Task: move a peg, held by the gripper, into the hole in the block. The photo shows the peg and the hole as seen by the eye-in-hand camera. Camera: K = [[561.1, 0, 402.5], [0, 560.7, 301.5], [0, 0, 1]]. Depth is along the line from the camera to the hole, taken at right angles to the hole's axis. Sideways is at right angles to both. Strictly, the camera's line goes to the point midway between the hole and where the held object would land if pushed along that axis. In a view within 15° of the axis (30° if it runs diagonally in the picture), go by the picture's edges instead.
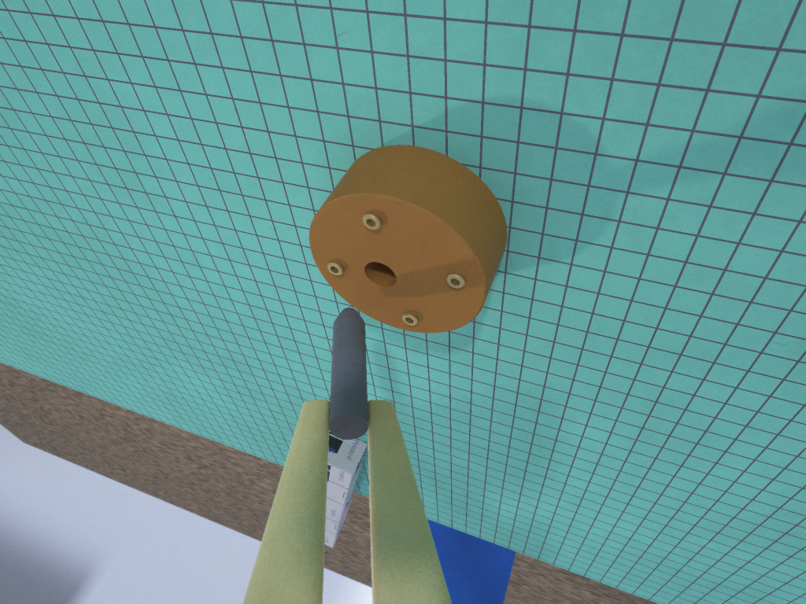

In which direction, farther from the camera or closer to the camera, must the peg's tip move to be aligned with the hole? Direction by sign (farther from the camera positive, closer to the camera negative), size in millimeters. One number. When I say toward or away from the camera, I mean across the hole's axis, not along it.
-15
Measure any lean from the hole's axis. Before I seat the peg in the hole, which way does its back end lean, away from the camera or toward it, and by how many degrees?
Toward the camera, by 23 degrees.
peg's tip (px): (349, 314)
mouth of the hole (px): (380, 274)
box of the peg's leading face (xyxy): [340, 307, 357, 320]
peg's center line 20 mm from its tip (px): (349, 360)
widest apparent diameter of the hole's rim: 35 px
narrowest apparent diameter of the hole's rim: 21 px
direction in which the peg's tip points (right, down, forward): [-0.07, -0.61, 0.79]
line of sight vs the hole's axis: 53 degrees
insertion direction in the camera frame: [0.36, -0.72, 0.59]
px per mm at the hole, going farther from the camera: 2.1
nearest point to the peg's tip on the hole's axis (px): (370, 292)
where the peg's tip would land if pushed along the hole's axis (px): (359, 296)
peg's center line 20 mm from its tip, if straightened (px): (318, 367)
